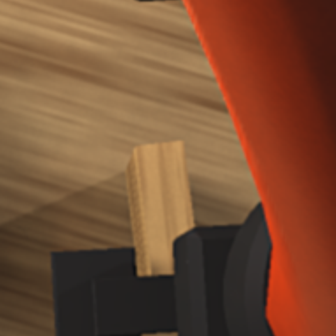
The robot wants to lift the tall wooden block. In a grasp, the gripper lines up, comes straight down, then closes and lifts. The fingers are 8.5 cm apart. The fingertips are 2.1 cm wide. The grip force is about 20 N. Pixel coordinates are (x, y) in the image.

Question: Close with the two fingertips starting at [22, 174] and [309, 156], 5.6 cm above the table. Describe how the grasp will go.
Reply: It slips out as the fingers close.
